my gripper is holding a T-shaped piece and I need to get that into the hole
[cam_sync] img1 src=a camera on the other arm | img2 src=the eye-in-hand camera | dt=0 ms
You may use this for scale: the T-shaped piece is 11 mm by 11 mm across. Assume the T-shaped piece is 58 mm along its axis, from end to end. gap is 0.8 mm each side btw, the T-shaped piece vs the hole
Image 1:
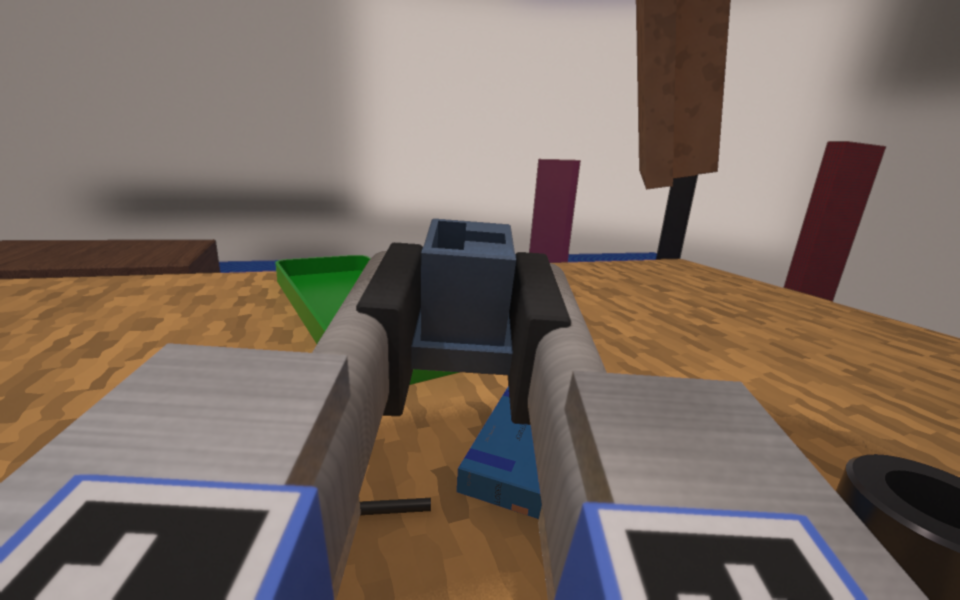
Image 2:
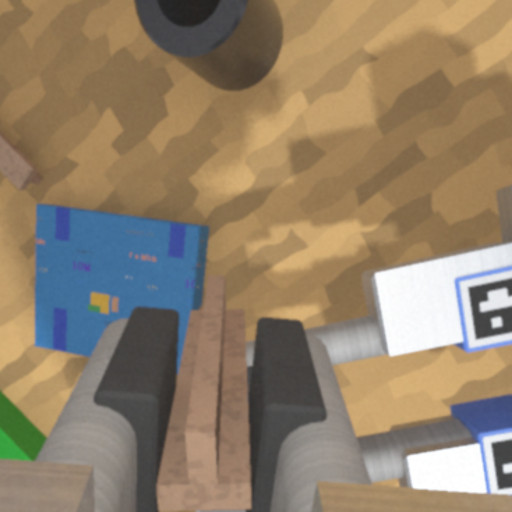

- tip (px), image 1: (677,174)
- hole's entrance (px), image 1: (470,235)
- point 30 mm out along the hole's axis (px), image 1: (484,36)
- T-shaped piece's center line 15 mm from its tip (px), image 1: (680,73)
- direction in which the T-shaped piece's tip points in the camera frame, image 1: [0.21, 0.84, 0.50]
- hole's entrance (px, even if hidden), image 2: (257,436)
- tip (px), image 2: (217,301)
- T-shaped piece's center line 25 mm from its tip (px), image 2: (213,352)
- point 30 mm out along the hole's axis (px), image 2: (253,482)
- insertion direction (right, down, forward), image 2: [0.05, -0.21, 0.98]
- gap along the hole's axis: 13.4 mm
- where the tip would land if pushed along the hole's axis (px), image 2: (223,298)
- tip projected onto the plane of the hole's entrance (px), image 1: (654,248)

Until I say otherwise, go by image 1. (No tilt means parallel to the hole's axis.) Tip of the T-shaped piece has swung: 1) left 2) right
2

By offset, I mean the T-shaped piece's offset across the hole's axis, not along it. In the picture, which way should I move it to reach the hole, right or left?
left

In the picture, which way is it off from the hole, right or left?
right

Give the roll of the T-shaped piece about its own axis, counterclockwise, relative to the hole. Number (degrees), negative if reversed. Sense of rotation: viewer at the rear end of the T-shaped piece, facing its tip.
-12

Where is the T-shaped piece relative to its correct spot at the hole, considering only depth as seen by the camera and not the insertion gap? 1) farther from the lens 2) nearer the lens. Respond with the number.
1

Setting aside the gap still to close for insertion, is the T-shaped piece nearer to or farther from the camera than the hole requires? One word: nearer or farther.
farther

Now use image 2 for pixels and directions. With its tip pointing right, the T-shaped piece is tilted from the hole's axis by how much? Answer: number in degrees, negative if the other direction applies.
-3
